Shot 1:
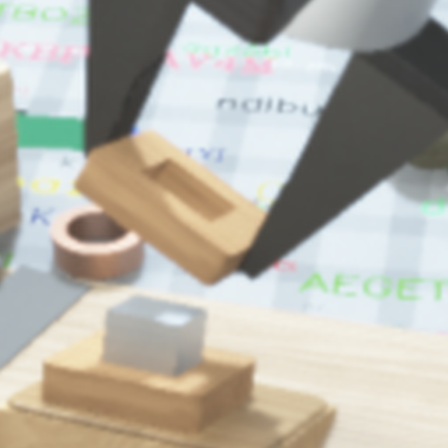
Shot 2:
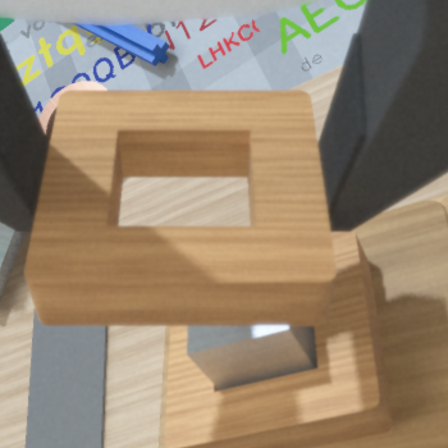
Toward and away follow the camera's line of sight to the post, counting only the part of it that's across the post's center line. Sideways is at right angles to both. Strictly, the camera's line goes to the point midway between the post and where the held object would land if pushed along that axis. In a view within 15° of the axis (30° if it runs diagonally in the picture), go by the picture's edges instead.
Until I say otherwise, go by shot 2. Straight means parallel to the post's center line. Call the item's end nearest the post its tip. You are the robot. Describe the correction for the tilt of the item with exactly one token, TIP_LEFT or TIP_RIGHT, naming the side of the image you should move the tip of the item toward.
TIP_RIGHT
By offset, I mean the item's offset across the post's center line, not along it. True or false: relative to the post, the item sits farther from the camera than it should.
False
